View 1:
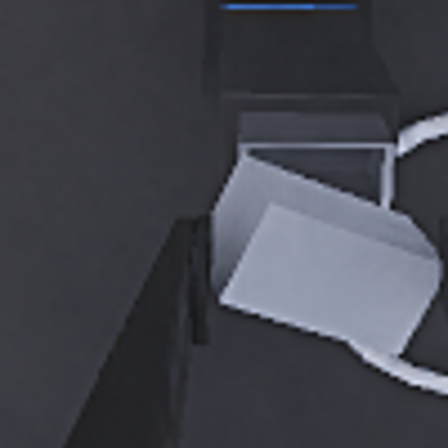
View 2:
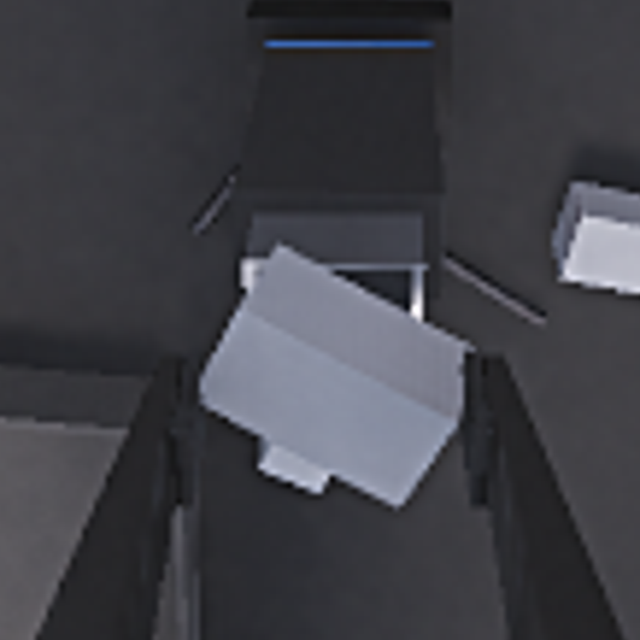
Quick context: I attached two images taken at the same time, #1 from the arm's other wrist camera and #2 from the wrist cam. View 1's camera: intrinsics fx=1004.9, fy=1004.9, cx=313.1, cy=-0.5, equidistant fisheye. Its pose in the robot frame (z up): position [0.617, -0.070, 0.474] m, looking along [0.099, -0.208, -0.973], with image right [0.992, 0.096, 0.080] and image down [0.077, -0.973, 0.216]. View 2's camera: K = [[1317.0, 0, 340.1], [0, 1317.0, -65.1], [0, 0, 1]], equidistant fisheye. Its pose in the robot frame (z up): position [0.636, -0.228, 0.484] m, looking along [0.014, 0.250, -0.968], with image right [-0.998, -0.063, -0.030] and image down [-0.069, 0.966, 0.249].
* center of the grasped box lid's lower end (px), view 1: (304, 230)
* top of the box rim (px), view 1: (316, 176)
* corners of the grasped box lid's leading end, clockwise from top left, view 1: (241, 153), (406, 215), (360, 298), (196, 243)
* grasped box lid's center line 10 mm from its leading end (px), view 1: (322, 260)
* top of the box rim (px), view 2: (334, 299)
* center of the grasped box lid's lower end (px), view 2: (353, 339)
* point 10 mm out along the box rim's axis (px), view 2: (331, 335)
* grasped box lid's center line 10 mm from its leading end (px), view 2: (335, 379)
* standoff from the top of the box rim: 15.1 mm
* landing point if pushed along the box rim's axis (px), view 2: (355, 284)
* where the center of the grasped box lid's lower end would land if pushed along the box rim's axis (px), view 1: (297, 190)
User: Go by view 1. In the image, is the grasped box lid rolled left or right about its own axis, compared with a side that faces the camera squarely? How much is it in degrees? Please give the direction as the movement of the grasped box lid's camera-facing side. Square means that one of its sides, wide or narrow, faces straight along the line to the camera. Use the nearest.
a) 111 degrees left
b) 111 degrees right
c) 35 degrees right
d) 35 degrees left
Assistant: d
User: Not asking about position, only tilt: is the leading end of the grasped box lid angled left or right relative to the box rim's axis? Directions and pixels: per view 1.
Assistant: left
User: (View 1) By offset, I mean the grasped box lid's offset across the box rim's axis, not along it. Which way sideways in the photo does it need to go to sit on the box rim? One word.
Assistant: right
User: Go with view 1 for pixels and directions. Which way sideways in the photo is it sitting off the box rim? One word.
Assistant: left
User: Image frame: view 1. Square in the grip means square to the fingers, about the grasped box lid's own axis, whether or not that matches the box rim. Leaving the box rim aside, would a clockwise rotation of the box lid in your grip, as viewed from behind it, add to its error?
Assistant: Yes
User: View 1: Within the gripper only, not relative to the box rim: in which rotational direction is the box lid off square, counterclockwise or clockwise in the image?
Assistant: Clockwise
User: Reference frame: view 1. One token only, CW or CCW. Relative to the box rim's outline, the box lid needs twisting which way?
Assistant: CCW
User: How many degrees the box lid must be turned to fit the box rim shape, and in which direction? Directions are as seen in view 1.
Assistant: 25° counterclockwise
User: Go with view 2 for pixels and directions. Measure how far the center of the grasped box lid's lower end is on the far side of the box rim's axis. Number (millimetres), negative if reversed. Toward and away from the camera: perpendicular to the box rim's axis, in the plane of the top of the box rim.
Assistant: -2.7
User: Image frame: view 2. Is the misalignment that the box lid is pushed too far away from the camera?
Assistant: No
